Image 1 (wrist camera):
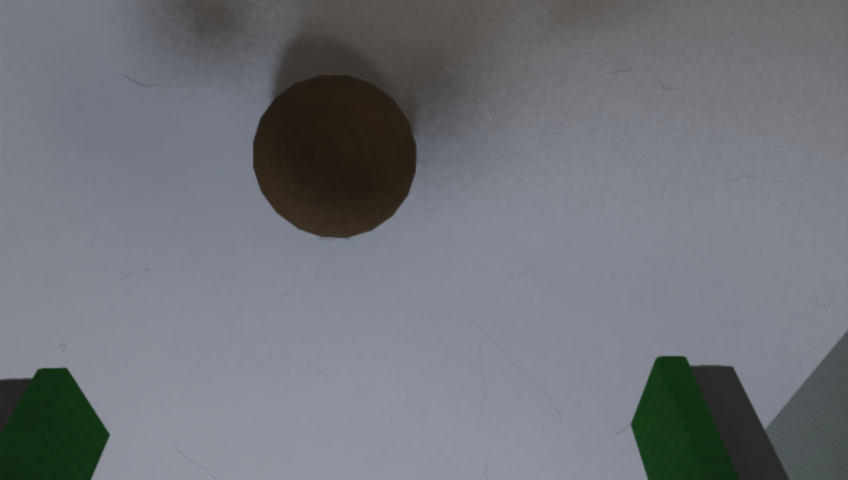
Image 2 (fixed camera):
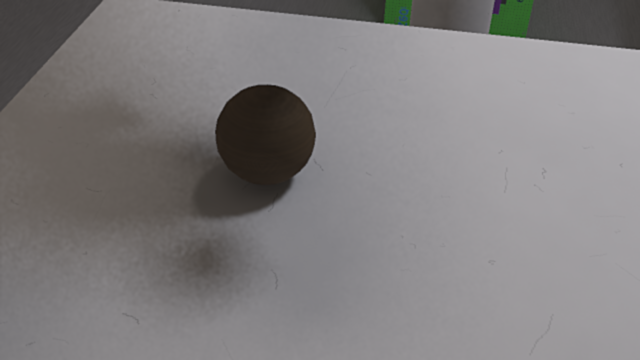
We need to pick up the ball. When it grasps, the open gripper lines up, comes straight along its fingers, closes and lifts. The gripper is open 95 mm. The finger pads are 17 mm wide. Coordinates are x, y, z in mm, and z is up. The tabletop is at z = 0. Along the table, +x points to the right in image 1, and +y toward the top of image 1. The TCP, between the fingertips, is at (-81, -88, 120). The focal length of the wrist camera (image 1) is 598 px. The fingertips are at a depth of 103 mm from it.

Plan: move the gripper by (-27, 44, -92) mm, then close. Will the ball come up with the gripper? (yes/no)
yes

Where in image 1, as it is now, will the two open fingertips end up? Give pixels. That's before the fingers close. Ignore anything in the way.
(156, 161) and (455, 156)

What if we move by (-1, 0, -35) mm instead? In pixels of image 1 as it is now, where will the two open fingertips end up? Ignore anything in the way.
(169, 346) and (580, 338)

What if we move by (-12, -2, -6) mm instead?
(44, 402) and (565, 392)

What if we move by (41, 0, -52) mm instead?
(360, 328) and (726, 321)

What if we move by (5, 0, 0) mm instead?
(121, 402) and (670, 391)

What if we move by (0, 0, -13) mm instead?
(128, 377) and (616, 368)

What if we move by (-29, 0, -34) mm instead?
(46, 347) and (459, 339)
